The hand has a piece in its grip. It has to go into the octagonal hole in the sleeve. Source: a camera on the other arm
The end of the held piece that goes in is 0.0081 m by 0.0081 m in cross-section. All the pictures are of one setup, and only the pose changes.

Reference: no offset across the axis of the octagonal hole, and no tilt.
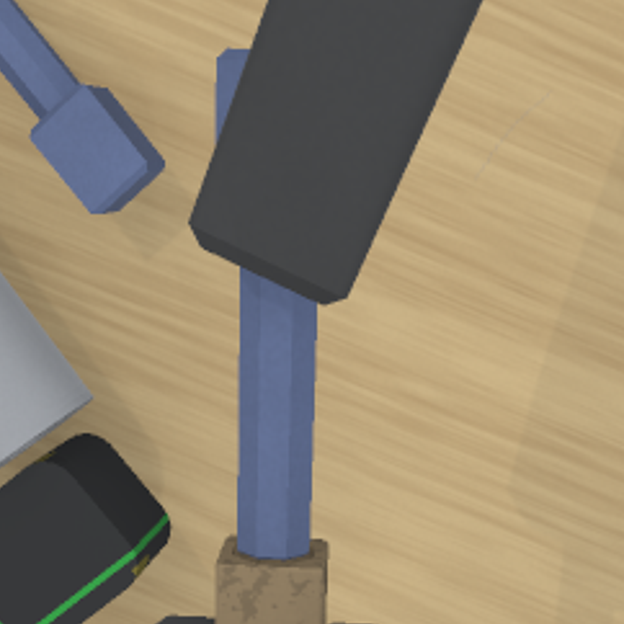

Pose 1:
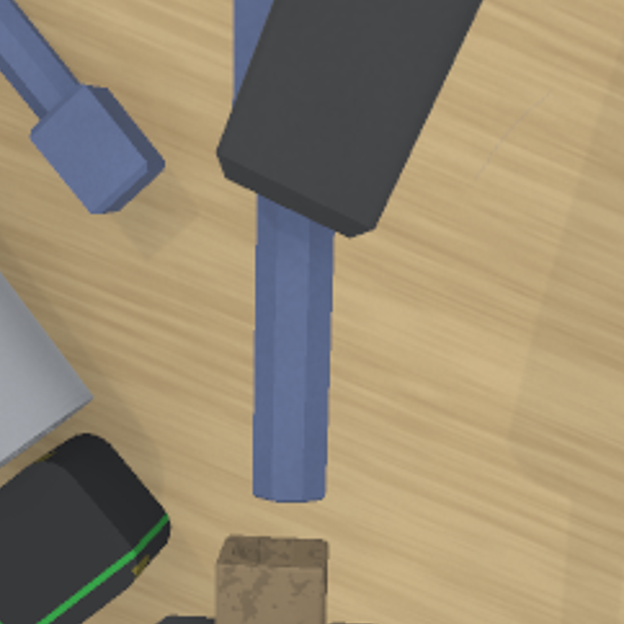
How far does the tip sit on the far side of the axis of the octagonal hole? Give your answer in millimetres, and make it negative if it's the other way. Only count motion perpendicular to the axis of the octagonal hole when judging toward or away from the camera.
0.1

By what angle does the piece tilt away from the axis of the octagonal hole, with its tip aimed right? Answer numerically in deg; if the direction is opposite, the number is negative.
0

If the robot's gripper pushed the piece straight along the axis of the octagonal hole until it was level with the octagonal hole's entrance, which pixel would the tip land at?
[287, 551]

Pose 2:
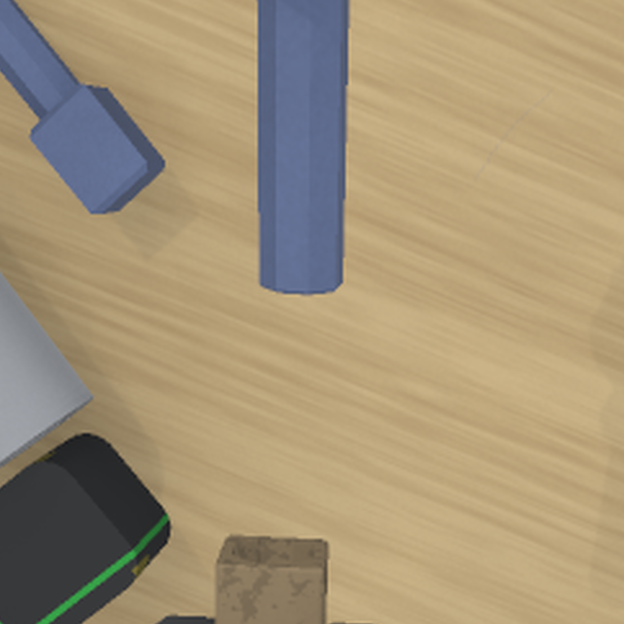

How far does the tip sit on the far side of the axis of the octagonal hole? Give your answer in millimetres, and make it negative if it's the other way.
-4.1

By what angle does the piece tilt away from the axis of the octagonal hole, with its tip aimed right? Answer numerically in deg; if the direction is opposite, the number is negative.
1

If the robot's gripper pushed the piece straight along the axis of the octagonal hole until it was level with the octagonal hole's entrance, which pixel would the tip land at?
[293, 562]

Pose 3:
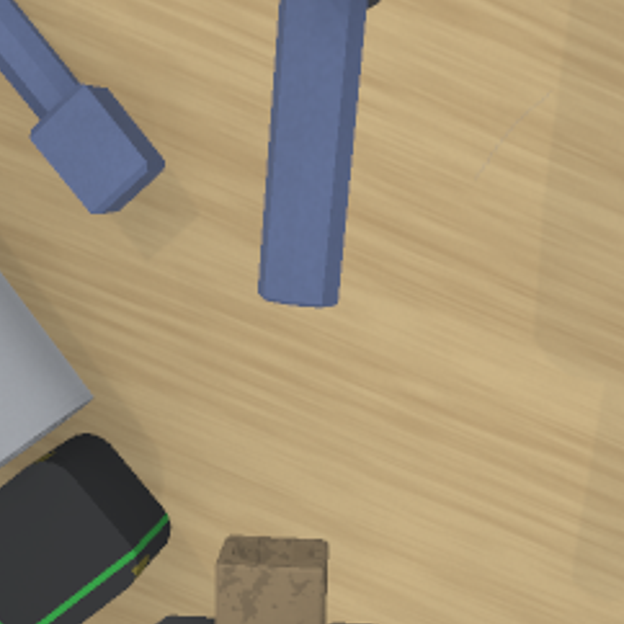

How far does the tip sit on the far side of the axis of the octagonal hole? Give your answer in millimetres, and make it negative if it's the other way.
0.3

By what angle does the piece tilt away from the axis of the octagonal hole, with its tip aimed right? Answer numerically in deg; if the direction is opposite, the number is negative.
-3

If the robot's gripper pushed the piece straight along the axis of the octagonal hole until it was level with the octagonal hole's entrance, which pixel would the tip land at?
[290, 551]
